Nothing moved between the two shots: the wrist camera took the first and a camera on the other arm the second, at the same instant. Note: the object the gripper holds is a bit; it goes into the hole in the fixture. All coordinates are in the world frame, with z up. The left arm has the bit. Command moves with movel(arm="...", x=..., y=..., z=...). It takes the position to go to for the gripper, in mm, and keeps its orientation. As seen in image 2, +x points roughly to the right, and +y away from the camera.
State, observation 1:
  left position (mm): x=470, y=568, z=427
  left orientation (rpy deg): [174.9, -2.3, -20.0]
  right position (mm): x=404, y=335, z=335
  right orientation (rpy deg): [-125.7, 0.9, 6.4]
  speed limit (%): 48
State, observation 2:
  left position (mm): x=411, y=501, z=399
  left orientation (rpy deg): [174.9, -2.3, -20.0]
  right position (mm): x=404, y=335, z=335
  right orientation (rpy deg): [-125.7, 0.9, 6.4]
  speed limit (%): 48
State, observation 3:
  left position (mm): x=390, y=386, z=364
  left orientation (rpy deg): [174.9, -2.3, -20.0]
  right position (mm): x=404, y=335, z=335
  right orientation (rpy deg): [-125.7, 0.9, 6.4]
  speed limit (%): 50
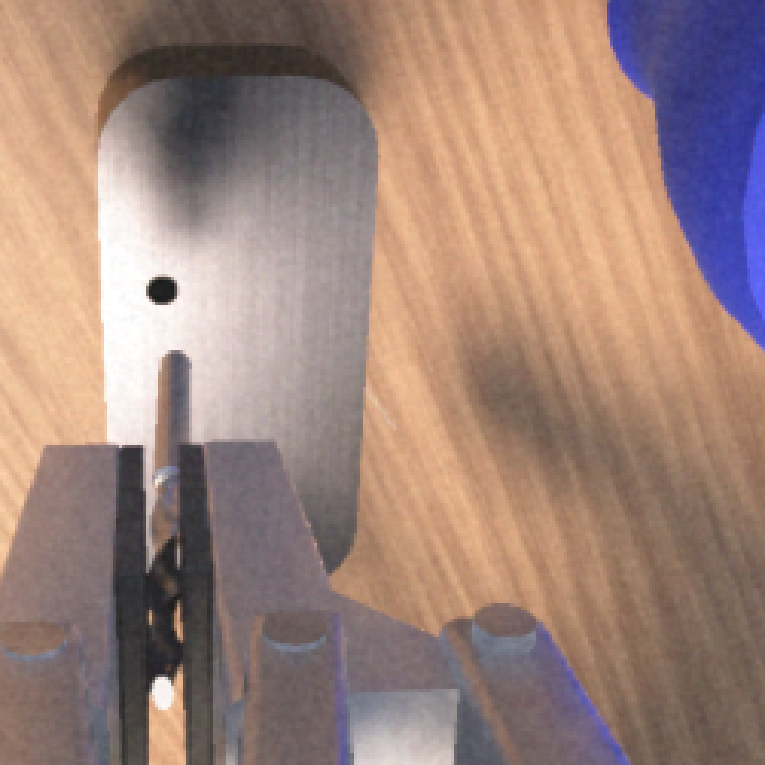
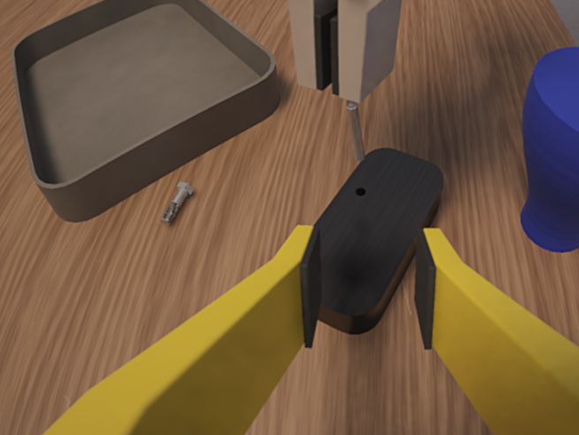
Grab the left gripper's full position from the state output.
x=390, y=386, z=364

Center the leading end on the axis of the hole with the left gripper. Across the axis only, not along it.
movel(arm="left", x=390, y=387, z=364)
